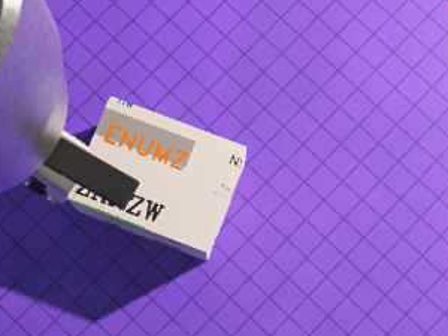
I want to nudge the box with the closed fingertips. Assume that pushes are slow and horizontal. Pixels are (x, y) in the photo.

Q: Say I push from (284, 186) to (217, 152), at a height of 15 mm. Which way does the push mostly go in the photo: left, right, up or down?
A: left

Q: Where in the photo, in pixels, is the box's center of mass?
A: (160, 180)

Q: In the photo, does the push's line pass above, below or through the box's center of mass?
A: Above it

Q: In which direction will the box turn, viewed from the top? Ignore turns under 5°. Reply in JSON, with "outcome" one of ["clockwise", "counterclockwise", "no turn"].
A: {"outcome": "counterclockwise"}
